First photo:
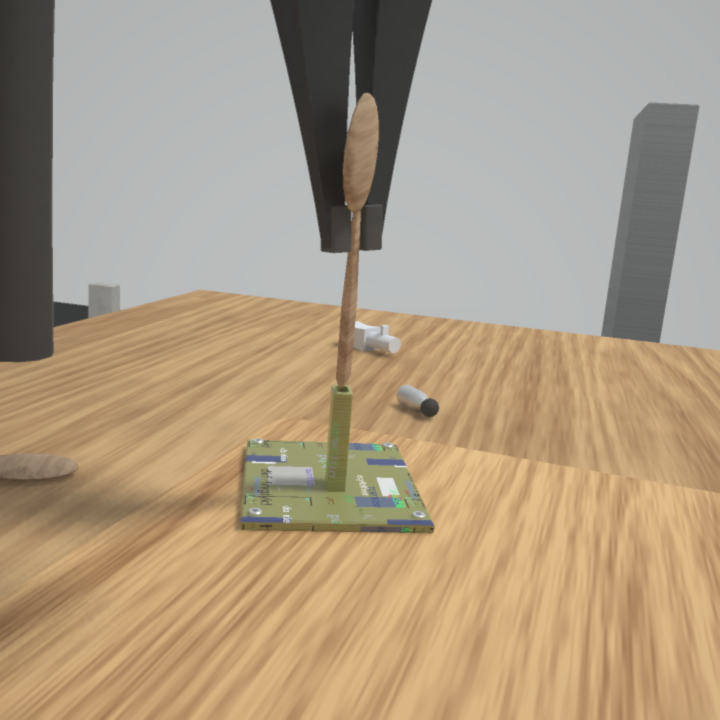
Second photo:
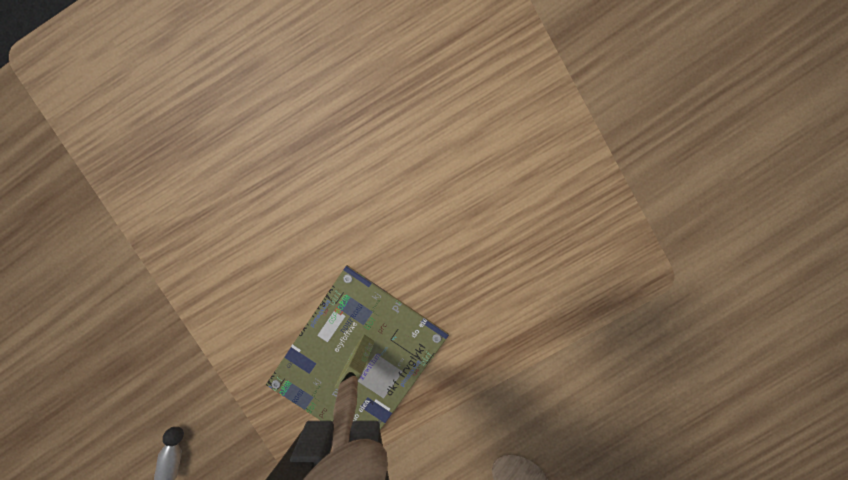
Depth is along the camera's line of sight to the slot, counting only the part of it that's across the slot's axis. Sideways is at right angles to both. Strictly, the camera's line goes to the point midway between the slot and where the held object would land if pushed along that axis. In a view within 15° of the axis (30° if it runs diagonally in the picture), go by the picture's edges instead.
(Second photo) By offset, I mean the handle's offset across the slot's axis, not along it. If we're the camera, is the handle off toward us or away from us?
toward us
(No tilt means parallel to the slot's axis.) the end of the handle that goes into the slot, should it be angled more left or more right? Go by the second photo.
right
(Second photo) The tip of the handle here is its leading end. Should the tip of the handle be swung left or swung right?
It should be swung right.
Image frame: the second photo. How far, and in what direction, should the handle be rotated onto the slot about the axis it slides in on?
28 degrees counterclockwise
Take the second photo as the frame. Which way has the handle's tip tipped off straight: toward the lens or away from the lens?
Away from the lens, by 16°.
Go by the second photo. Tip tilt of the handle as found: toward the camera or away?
As found, the tip is tilted 16° away from the camera.
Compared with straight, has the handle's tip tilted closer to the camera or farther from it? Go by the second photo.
Farther from the camera.
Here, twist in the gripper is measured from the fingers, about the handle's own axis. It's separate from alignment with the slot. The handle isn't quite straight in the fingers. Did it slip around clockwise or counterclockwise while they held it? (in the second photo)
It slipped around counterclockwise, 29 degrees.
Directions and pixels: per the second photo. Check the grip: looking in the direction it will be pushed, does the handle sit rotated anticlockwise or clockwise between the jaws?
It sits rotated anticlockwise between the jaws.
